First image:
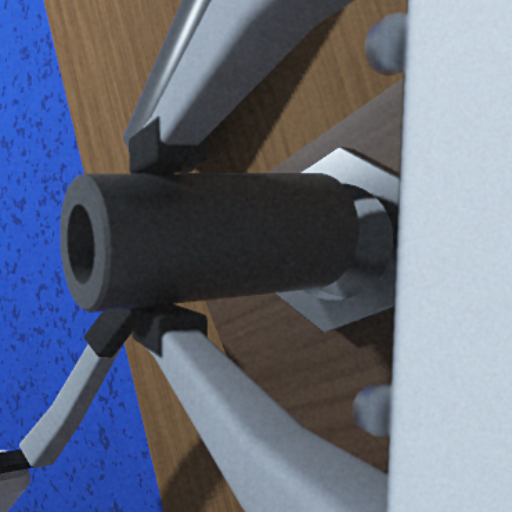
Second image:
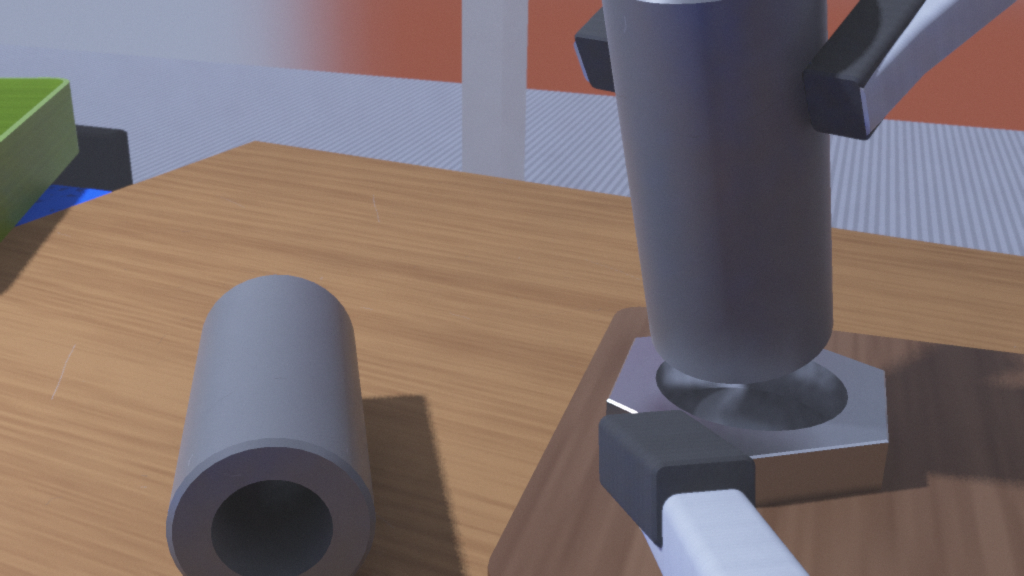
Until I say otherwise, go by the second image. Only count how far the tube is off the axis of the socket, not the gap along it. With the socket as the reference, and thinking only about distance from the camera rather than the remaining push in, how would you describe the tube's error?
Further from the camera than the target
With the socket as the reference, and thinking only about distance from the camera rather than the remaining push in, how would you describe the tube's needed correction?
Closer to the camera
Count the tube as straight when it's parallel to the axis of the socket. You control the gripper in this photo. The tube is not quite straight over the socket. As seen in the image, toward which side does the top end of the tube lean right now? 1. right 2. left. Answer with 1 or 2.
2
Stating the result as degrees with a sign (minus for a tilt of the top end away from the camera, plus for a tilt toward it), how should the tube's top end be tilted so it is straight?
-17.0°
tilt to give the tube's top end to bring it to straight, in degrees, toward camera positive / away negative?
-17.0°
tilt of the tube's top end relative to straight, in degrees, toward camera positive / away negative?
+17.0°
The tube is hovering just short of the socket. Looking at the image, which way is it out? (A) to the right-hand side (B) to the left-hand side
B
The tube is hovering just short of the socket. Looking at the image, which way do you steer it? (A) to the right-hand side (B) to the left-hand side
A
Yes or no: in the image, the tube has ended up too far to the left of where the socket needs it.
Yes
